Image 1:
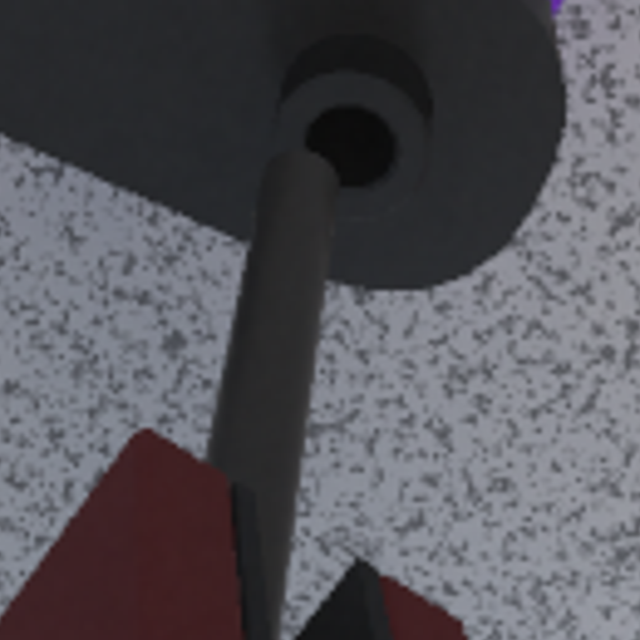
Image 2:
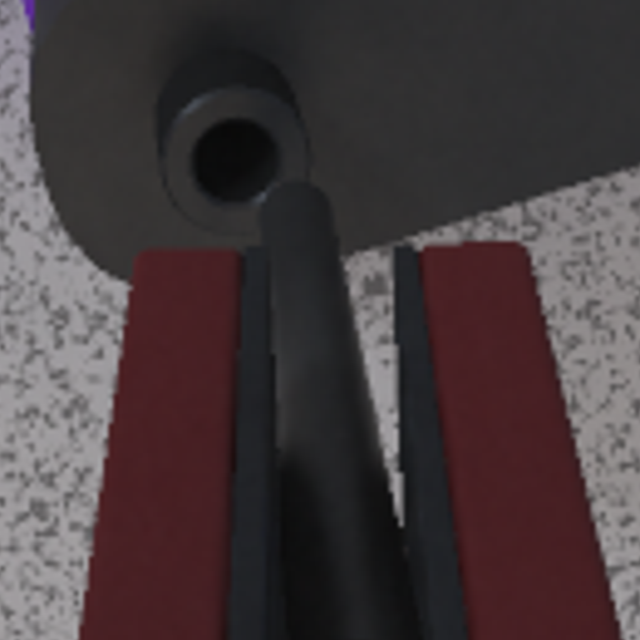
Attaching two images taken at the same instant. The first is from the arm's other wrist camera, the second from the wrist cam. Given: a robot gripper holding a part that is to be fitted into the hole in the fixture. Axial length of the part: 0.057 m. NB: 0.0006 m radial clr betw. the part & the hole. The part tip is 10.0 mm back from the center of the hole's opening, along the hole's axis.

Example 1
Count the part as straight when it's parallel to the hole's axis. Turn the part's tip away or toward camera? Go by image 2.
toward
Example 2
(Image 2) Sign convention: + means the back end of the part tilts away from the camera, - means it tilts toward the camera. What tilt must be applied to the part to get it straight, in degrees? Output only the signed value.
+9
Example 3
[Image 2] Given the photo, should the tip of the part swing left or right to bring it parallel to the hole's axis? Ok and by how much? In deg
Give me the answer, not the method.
3 degrees left
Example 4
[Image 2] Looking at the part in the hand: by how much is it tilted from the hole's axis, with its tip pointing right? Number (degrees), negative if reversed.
3
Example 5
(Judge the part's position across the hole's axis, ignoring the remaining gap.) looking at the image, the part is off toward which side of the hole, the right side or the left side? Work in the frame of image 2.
the right side
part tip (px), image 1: [300, 182]
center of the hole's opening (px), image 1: [349, 148]
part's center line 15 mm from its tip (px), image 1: [275, 329]
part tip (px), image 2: [296, 218]
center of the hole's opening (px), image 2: [236, 163]
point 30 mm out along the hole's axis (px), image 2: [288, 384]
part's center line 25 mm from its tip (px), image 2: [316, 359]
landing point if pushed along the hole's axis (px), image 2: [278, 158]
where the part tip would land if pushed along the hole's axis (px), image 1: [312, 124]
